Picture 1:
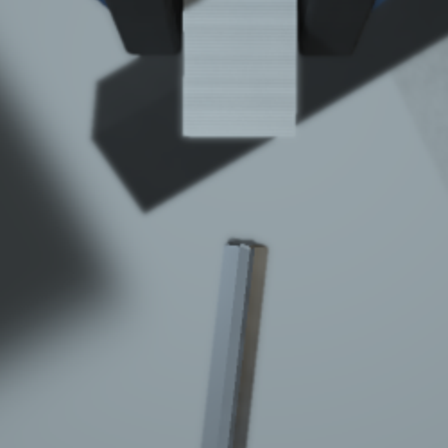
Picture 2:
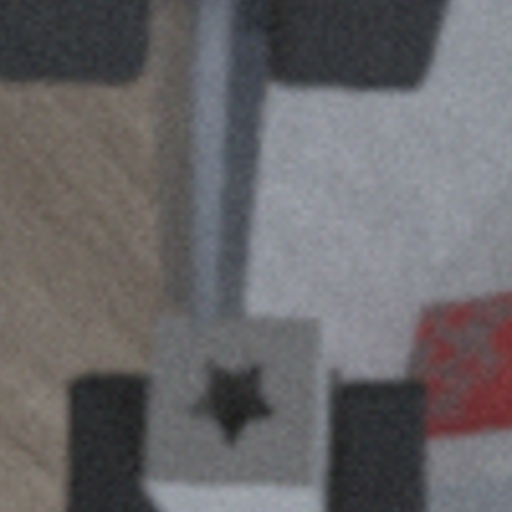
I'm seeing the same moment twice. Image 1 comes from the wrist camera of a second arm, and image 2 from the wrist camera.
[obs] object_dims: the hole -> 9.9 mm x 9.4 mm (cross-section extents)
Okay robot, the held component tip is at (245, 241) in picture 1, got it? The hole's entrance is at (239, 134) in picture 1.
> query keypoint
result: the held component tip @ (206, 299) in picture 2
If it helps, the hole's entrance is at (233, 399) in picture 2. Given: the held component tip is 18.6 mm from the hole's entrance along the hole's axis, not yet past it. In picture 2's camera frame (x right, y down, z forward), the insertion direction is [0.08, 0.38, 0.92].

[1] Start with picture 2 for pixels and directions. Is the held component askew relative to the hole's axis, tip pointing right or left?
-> Left
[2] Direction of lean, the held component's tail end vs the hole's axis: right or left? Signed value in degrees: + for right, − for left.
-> 6
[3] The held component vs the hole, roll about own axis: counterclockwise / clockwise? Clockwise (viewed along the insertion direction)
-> Clockwise
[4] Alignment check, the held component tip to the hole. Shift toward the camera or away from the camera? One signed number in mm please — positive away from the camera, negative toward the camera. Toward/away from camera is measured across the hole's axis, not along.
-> -5.1
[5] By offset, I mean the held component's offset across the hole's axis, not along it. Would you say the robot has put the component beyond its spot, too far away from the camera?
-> Yes
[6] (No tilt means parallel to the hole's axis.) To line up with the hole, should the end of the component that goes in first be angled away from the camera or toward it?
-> toward
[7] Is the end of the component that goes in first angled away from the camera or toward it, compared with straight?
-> away
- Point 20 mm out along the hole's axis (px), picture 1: (238, 256)
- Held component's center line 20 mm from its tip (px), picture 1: (232, 360)
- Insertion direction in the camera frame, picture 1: [0.01, -1.00, 0.05]
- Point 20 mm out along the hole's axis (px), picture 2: (214, 347)
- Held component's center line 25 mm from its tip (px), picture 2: (208, 212)
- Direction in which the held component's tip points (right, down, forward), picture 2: [-0.03, 0.38, 0.92]
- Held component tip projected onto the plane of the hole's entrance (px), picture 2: (224, 350)
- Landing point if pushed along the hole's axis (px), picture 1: (246, 132)
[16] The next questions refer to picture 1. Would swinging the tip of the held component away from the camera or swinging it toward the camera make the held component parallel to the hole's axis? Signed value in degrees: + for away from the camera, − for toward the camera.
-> 0
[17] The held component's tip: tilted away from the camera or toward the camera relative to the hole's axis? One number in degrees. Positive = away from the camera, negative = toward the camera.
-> 0
